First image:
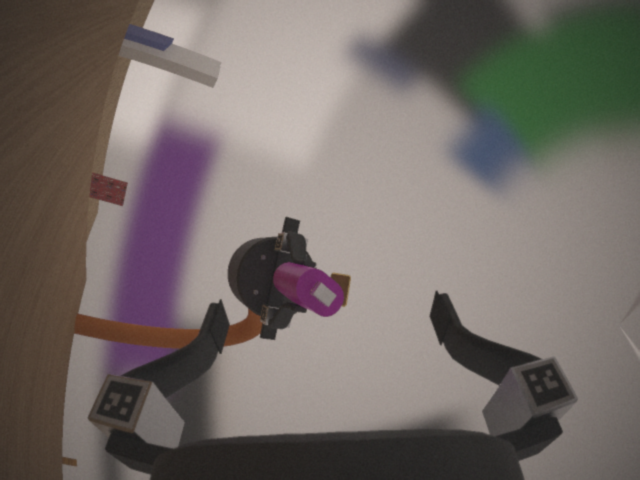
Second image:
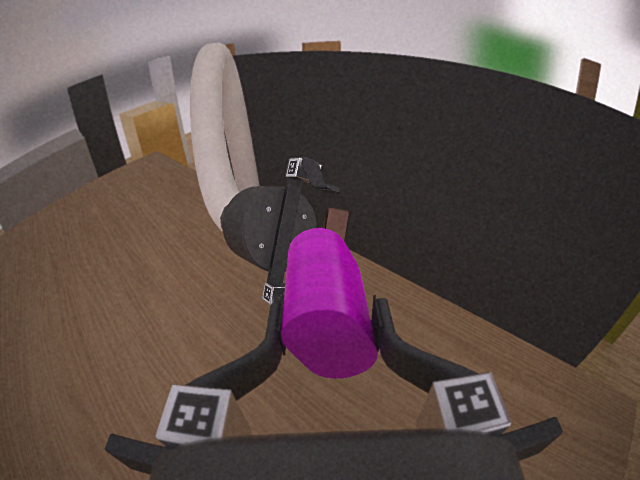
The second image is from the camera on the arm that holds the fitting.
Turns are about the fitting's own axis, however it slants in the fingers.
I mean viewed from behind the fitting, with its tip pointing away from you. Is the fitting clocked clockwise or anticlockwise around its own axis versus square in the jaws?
Anticlockwise
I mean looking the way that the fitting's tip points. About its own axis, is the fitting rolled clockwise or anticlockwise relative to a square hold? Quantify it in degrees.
Anticlockwise, 26°
